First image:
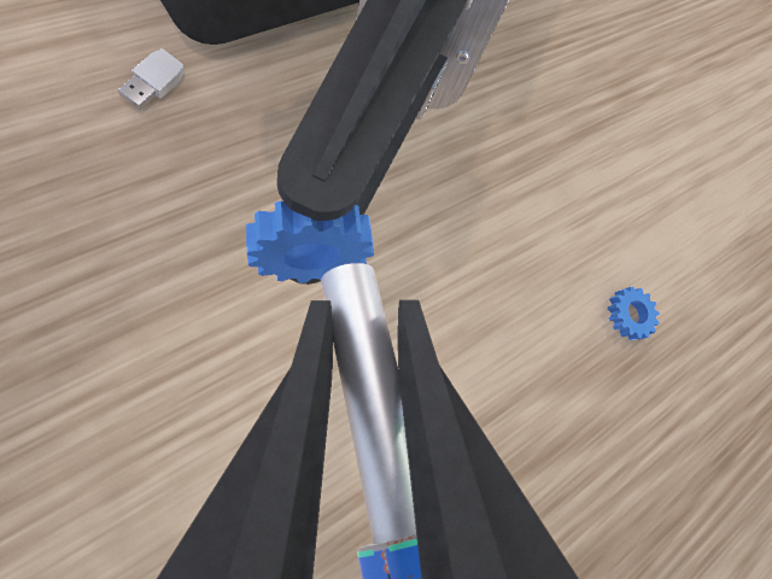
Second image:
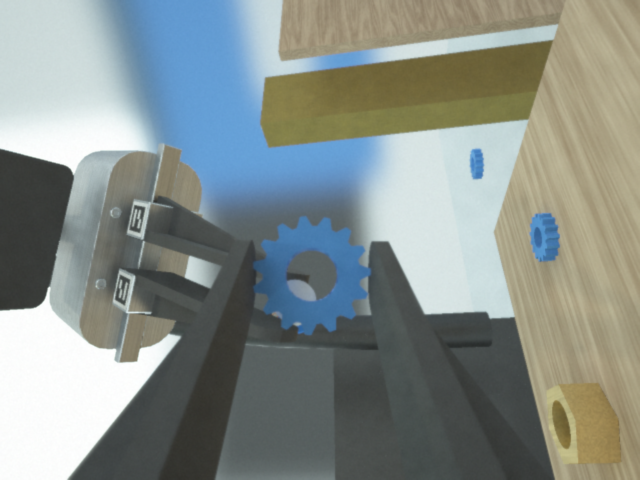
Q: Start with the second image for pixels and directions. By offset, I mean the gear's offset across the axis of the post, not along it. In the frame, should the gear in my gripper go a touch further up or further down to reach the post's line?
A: down

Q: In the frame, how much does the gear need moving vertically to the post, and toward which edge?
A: 6.7 mm, toward the bottom edge

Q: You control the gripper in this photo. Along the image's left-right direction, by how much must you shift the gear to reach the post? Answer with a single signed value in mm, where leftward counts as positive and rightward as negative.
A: +4.8 mm

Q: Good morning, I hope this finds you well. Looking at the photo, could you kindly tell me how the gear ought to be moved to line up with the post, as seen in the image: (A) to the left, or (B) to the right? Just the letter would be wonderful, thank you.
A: A

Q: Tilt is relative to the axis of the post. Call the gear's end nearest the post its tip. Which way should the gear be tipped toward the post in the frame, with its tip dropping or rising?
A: dropping

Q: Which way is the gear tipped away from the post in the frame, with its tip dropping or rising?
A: rising

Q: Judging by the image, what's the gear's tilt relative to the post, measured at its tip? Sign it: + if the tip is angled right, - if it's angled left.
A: 2°

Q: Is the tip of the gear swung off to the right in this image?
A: Yes.

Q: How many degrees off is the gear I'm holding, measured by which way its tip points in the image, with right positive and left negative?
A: 2°
